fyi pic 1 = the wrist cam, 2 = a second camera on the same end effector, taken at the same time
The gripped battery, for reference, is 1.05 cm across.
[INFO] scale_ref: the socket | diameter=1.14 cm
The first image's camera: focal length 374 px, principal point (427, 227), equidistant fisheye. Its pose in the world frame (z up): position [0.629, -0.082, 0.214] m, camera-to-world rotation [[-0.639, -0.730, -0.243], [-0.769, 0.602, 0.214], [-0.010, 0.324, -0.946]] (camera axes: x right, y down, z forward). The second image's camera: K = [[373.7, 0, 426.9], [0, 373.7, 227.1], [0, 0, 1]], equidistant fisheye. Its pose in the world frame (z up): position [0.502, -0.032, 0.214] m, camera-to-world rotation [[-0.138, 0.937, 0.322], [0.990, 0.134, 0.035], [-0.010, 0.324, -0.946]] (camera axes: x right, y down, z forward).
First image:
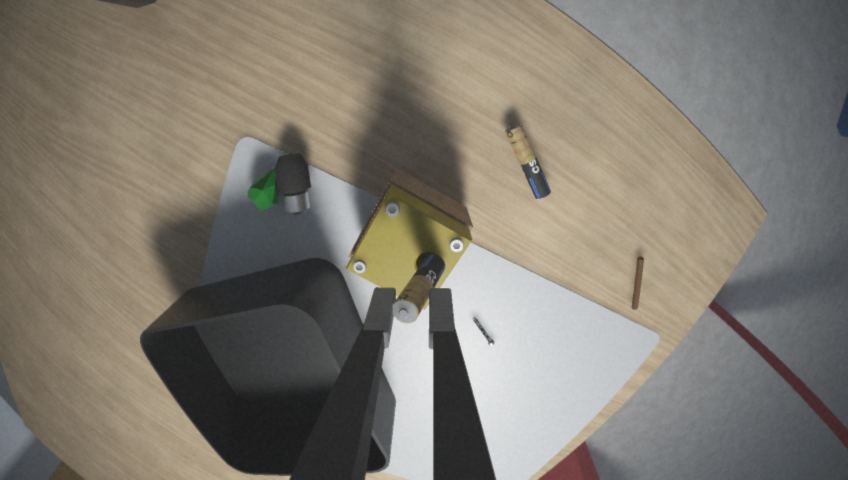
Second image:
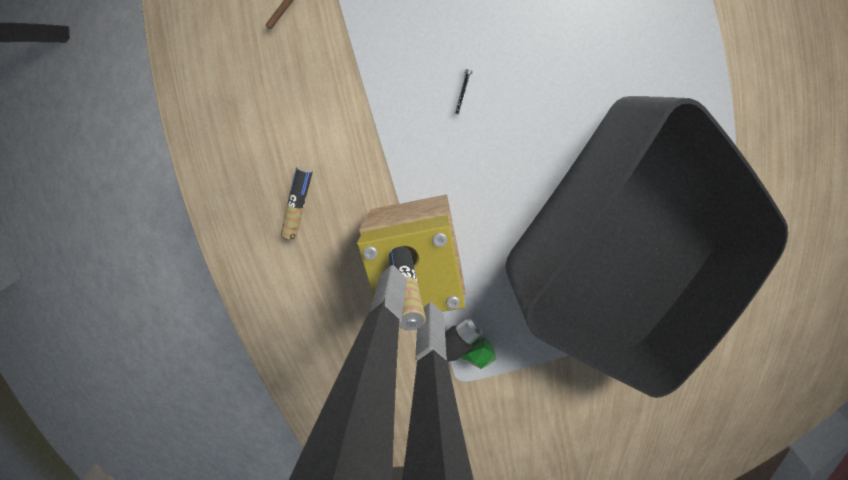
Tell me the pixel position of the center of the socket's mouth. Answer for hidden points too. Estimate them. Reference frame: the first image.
(427, 263)
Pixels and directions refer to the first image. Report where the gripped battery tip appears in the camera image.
(434, 264)
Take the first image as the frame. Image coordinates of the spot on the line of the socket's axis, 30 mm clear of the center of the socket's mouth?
(427, 295)
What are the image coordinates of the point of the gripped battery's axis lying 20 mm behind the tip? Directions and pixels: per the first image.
(422, 283)
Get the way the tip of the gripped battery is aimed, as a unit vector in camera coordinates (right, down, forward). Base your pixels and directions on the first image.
[0.27, -0.31, 0.91]
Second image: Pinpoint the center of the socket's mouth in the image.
(405, 258)
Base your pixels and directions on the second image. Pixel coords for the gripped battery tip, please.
(399, 255)
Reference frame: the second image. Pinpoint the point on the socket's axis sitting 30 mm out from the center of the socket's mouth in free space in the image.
(400, 288)
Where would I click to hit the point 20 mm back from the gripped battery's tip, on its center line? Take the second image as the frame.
(404, 282)
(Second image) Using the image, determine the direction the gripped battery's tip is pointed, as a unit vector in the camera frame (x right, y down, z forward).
[-0.16, -0.50, 0.85]
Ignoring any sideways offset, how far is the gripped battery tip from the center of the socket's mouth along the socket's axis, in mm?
1 mm
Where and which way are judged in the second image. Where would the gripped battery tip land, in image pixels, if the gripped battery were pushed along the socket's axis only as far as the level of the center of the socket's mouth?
(400, 254)
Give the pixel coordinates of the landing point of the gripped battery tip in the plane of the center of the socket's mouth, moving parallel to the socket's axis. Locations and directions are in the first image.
(434, 263)
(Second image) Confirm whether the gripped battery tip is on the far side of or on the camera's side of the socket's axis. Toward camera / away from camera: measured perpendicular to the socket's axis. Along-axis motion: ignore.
camera's side
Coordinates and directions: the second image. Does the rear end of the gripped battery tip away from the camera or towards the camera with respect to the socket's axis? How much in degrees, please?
9 degrees away
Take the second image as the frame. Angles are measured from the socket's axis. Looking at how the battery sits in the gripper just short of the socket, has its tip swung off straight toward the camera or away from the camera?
Its tip has swung 9° toward the camera.
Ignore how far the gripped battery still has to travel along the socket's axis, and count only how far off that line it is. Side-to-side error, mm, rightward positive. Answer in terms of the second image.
-3 mm
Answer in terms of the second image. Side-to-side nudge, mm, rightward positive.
3 mm
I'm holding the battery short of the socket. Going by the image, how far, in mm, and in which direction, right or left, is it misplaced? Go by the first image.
3 mm, right
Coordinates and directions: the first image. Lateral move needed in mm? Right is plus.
-3 mm
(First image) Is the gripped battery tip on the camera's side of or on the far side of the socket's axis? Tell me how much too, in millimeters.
0 mm
